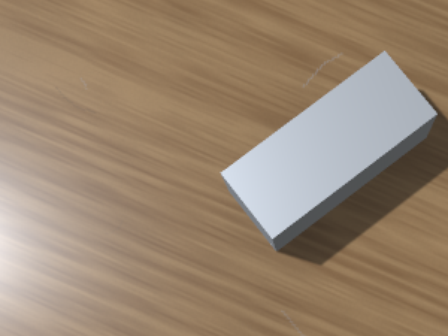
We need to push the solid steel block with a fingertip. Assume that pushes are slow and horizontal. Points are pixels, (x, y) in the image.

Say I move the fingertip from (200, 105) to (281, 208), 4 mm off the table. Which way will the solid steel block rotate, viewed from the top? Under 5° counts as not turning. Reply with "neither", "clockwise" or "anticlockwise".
anticlockwise
